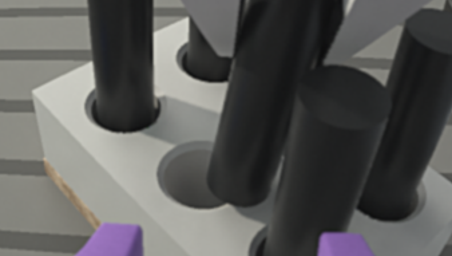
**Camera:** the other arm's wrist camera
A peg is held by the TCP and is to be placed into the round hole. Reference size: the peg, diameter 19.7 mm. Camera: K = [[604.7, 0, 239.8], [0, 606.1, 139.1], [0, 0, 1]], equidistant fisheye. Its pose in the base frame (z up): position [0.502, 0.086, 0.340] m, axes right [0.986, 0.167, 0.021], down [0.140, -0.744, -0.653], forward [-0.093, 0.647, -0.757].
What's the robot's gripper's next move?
Swing the peg's back end 6° left and 2° toward the camera, pivoting on its leading end. Shift the peg 11 mm left and 4 mm away from the camera. Then guide it straight in.
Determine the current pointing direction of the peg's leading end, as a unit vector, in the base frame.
[-0.16, -0.12, -0.98]
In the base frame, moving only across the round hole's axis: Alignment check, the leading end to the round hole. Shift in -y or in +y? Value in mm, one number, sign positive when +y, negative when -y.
2
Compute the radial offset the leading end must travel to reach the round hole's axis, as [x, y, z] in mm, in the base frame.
[-11.2, 2.3, 0.4]
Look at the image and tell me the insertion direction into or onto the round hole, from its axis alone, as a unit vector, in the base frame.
[-0.05, -0.07, -1.00]
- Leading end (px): (238, 181)
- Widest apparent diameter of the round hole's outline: 79 px
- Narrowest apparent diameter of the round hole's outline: 60 px
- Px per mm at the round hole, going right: 3.3
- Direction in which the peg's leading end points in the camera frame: [-0.20, 0.71, 0.68]
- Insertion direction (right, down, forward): [-0.09, 0.70, 0.71]
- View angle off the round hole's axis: 41°
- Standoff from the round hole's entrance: 2 mm
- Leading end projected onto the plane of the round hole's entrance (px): (238, 186)
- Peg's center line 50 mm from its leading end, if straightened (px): (256, 45)
